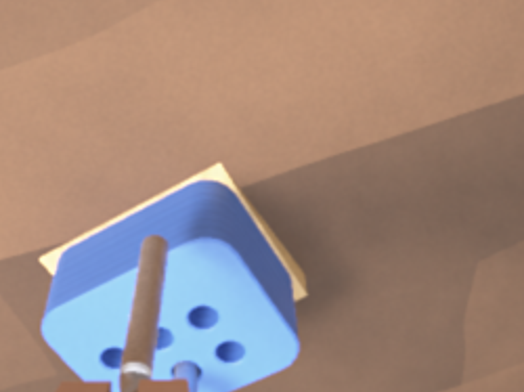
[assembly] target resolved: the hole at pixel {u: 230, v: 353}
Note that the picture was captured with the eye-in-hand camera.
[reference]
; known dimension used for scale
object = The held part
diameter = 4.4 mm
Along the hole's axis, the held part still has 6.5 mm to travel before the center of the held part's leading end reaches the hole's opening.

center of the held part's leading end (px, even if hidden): [155, 244]
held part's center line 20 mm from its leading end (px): [143, 325]
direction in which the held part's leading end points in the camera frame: [0.02, -0.66, 0.75]
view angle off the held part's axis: 35°
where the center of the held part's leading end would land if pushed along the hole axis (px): [157, 222]
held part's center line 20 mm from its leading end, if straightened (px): [148, 325]
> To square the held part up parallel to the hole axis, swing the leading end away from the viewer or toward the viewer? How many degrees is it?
0°
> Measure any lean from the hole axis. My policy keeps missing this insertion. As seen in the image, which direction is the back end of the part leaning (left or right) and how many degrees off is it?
Left, 2 degrees
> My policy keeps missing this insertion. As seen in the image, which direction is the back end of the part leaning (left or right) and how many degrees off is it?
Left, 2 degrees
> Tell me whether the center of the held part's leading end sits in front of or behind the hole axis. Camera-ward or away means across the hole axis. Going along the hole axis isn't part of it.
in front
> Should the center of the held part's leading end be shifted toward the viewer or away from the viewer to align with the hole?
away
